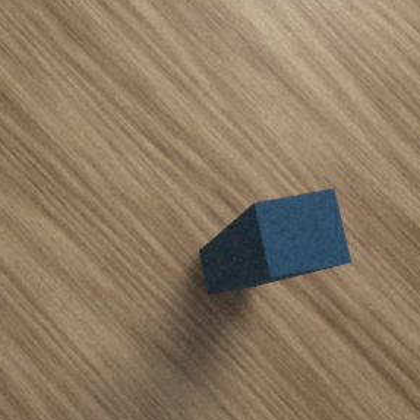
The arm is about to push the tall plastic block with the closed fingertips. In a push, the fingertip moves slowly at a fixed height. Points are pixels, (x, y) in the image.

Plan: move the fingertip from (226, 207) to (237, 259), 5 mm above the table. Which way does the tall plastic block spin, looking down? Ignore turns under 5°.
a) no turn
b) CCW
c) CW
c
